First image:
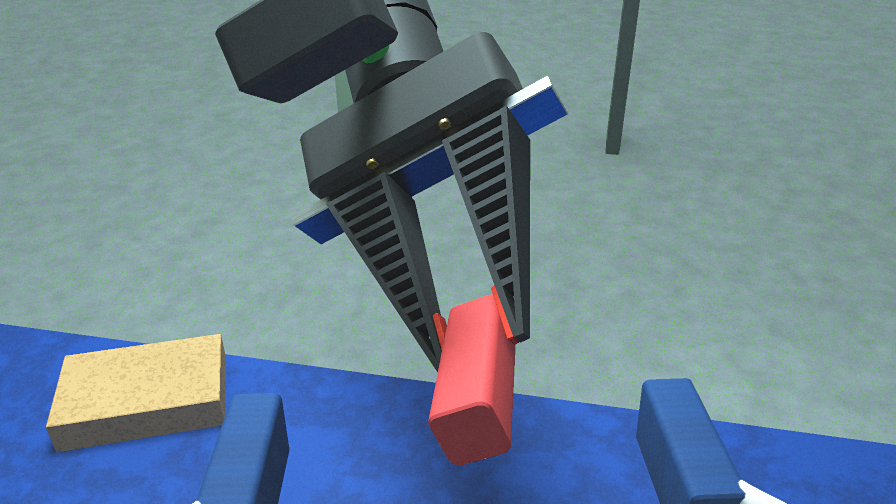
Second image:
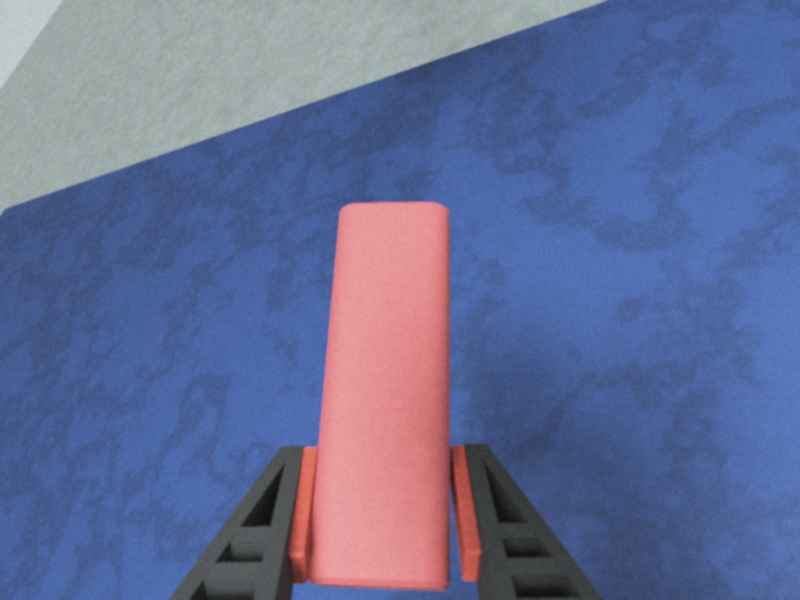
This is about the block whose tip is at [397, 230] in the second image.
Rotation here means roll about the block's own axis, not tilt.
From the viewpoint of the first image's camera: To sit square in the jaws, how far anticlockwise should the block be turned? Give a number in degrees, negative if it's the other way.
5
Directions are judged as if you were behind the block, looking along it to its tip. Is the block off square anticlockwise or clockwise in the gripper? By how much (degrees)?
5 deg anticlockwise
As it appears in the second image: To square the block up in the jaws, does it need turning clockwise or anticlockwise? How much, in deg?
5 deg clockwise
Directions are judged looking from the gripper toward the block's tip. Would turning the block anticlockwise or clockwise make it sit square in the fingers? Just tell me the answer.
Clockwise
